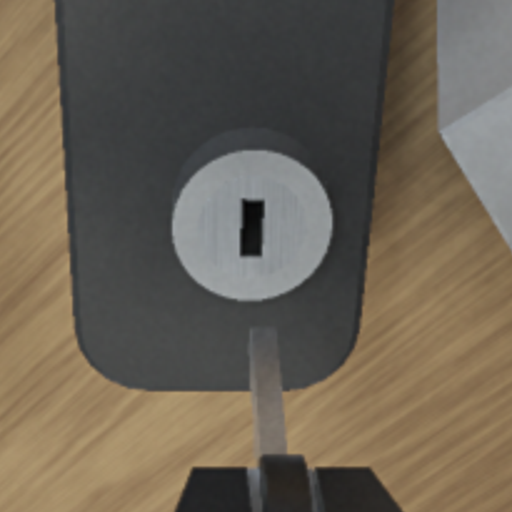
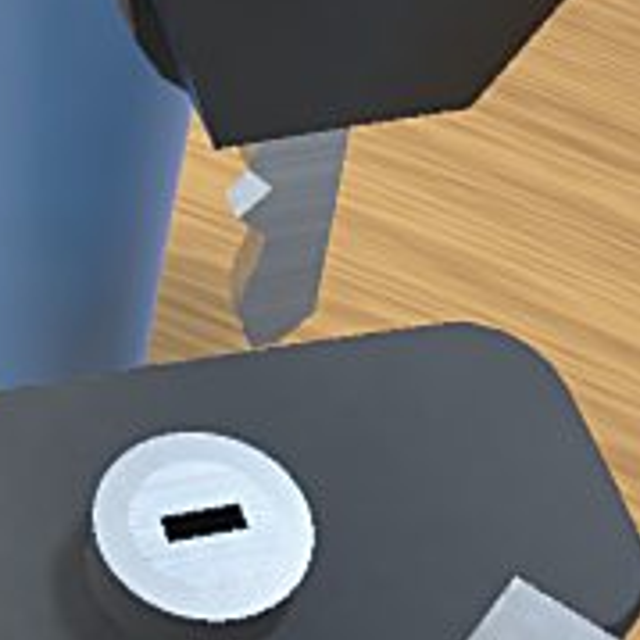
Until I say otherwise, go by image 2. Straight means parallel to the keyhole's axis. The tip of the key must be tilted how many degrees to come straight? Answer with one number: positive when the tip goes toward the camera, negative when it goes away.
+3°

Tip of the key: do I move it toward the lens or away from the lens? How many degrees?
Toward the lens, 3°

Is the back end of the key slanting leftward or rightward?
It slants leftward.

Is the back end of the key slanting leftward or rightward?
It slants leftward.
